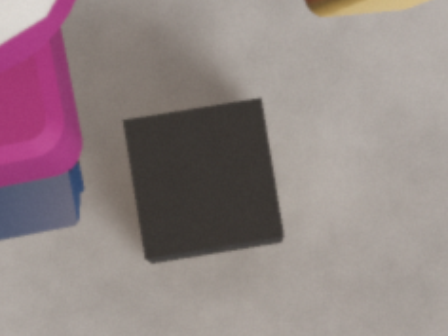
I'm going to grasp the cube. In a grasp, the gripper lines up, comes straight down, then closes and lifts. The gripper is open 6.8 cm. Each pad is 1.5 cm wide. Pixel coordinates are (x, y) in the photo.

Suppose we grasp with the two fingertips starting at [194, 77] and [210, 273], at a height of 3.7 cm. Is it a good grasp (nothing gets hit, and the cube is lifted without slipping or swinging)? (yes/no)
yes
